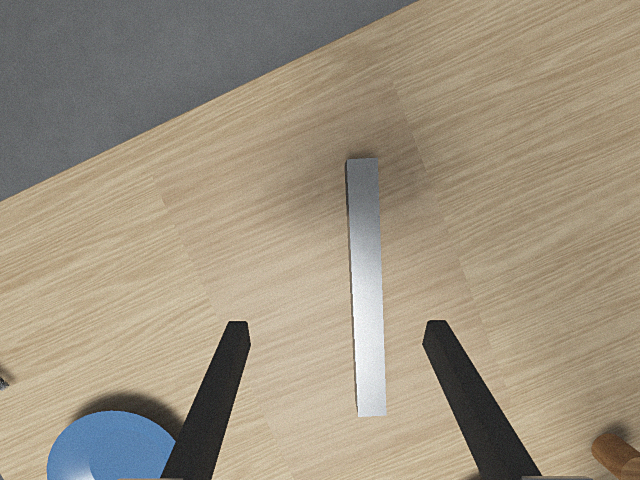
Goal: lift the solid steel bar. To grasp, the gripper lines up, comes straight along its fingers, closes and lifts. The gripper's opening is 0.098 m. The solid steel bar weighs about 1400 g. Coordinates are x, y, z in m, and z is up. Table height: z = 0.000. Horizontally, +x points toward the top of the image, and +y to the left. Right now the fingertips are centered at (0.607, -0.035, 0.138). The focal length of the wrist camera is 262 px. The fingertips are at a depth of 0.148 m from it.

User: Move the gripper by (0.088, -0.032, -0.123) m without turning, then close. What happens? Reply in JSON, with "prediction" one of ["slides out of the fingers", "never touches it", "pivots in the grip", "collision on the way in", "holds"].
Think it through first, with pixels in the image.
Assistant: Open fingertips: (311, 192) and (409, 192)
Their height above the table: 0.015 m
Way in: clear.
The fingers overlap it by 0.012 m from their tips.
Width at the pads: 0.030 m
Once gripped, the pads press on it head-on.
Weight: about 1400 g
Center of mass: (365, 290)
That's more twist than the pads can resist.
Answer: {"prediction": "pivots in the grip"}

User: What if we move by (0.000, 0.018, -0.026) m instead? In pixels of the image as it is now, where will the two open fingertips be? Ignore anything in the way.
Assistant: (233, 314) and (380, 313)

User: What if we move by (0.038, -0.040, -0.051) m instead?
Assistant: (321, 253) and (452, 252)

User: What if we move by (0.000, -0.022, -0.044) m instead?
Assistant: (296, 305) and (429, 304)

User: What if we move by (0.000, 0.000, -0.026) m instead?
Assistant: (260, 314) and (407, 313)
